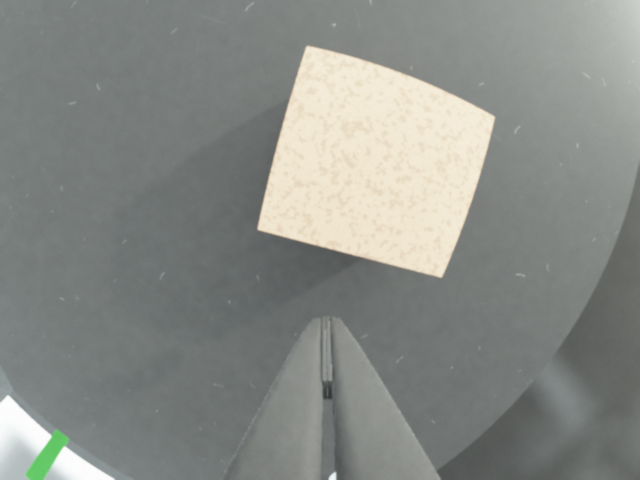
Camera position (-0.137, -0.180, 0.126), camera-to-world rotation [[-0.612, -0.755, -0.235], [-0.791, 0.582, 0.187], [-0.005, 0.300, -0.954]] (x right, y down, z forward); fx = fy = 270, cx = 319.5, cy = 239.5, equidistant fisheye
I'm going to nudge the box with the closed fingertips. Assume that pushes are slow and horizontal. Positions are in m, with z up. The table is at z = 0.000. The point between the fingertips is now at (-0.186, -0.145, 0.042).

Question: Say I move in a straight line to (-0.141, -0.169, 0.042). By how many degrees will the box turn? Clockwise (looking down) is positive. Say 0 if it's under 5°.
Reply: 23

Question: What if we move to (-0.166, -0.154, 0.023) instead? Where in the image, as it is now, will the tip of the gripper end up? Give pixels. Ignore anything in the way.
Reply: (313, 256)

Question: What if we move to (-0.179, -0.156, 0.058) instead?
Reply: (341, 324)

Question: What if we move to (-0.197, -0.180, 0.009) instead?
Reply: (397, 262)

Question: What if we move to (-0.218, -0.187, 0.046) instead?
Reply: (460, 323)

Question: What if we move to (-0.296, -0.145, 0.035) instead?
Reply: (431, 422)
